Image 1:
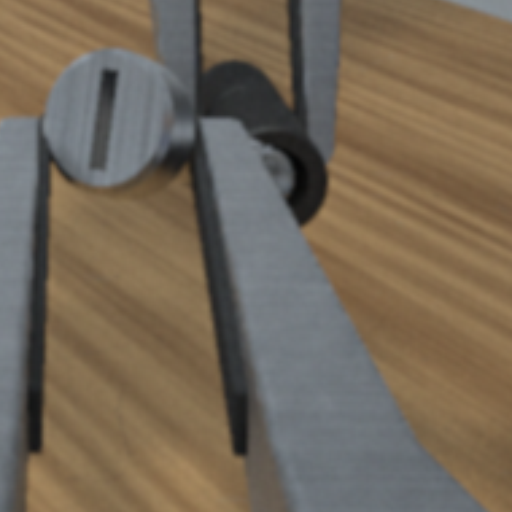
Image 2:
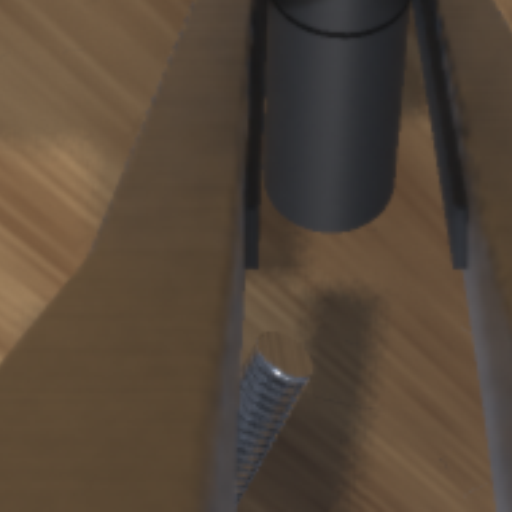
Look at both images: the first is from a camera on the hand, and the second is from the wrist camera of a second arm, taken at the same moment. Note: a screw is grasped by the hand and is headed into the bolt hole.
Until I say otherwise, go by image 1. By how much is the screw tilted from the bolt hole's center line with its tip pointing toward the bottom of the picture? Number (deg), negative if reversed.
+18.7

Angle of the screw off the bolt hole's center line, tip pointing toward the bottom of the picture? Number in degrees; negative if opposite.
+18.7

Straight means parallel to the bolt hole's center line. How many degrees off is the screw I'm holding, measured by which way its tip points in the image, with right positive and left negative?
26.0°

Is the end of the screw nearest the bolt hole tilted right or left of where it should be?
right

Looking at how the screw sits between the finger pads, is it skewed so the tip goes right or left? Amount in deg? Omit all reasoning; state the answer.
26.0° right

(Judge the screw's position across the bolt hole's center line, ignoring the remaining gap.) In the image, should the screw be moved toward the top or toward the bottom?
Bottom

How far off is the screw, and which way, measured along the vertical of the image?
4.7 mm toward the top

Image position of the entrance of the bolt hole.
[275, 181]

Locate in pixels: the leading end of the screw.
[265, 177]

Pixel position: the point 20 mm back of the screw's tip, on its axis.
[187, 149]

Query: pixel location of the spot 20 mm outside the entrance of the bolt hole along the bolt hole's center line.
[301, 231]

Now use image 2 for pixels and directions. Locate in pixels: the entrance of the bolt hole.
[328, 178]

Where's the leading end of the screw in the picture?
[286, 354]

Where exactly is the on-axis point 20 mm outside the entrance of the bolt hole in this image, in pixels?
[320, 319]

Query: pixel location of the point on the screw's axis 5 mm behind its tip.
[261, 397]

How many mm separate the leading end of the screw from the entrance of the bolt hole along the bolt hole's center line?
18.3 mm

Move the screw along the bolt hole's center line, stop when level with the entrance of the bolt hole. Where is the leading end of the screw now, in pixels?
[291, 223]

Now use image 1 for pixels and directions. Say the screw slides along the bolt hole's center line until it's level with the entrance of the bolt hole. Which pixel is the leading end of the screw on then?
[245, 137]
